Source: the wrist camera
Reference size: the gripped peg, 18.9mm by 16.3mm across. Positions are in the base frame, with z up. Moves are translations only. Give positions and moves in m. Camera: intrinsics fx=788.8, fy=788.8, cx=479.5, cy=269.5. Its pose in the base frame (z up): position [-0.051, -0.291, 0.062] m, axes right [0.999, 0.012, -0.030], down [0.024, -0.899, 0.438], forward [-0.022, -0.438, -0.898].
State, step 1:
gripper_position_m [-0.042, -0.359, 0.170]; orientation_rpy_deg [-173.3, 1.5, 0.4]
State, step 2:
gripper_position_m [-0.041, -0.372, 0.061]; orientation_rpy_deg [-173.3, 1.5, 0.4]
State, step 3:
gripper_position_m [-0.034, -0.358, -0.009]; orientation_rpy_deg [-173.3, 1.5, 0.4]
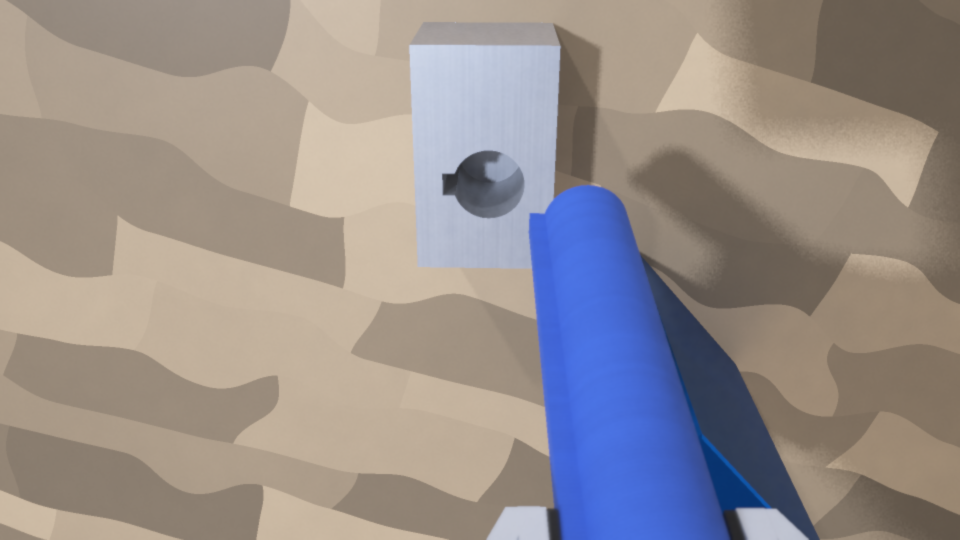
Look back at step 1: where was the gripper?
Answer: [-0.042, -0.359, 0.170]
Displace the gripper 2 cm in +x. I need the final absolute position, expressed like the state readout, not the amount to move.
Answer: [-0.014, -0.358, -0.009]
